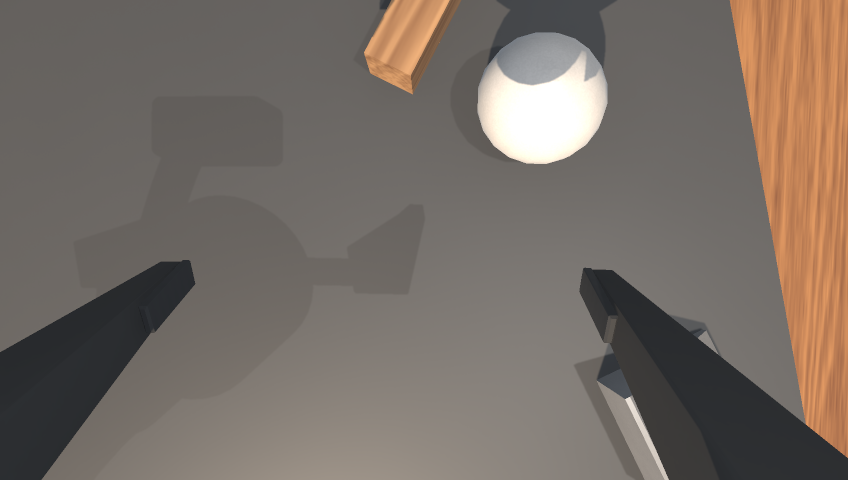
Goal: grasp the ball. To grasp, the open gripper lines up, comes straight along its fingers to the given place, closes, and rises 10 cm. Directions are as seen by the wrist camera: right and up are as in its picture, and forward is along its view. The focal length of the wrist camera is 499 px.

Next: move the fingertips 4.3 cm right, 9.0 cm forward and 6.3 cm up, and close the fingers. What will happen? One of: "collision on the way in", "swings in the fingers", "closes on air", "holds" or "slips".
holds

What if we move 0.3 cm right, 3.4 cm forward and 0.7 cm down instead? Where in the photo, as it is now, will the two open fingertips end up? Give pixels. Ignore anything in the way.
[260, 288] and [554, 294]

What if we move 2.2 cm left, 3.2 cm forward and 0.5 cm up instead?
[168, 245] and [465, 250]

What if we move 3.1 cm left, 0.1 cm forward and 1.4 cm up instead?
[52, 205] and [435, 212]

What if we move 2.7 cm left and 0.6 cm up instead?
[67, 243] and [452, 250]

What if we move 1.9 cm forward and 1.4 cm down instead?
[227, 321] and [557, 328]

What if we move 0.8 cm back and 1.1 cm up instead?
[175, 220] and [593, 227]

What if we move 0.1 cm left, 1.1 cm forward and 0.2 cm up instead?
[211, 261] and [561, 268]

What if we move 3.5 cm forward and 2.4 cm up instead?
[250, 181] and [541, 185]
